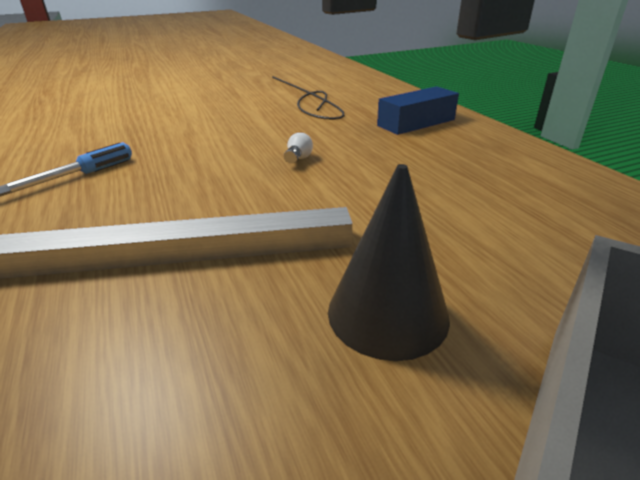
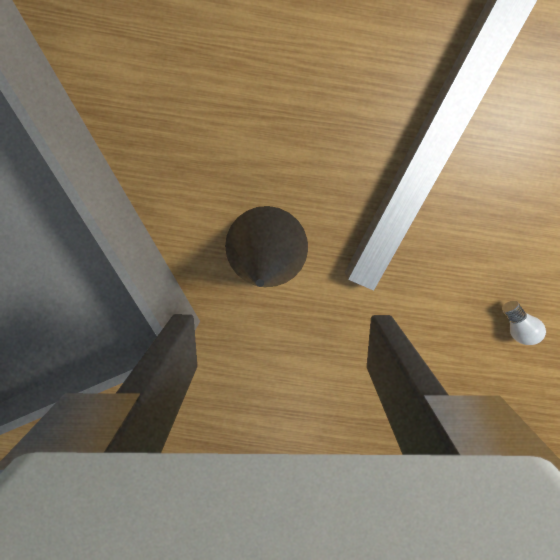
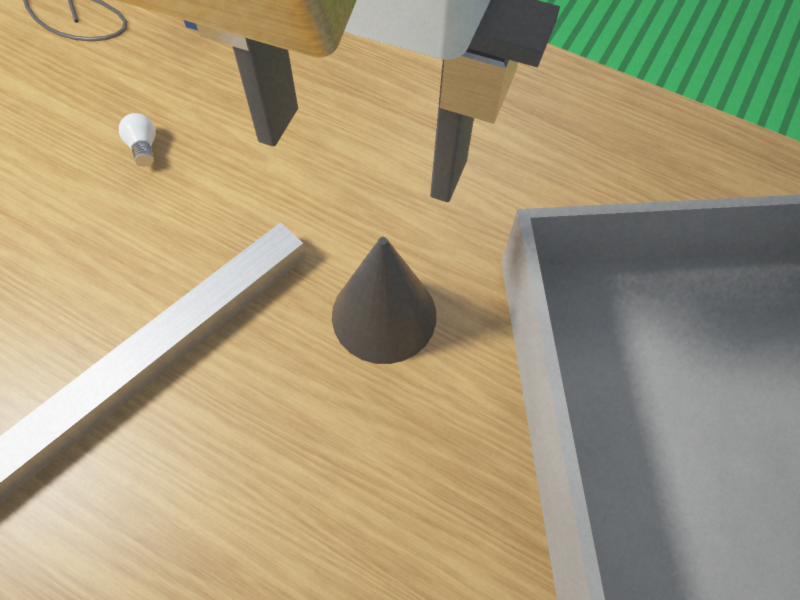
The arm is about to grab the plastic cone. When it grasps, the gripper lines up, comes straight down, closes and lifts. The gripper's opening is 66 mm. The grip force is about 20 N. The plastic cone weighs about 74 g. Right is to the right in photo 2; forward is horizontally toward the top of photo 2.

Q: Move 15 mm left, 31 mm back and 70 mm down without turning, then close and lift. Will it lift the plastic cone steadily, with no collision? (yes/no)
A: no

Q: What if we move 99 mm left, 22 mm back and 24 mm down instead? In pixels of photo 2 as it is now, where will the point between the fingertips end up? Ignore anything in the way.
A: (70, 359)

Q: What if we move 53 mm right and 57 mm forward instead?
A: (440, 189)

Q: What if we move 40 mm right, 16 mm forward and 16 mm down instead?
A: (378, 287)

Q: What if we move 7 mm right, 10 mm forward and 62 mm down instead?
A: (294, 270)
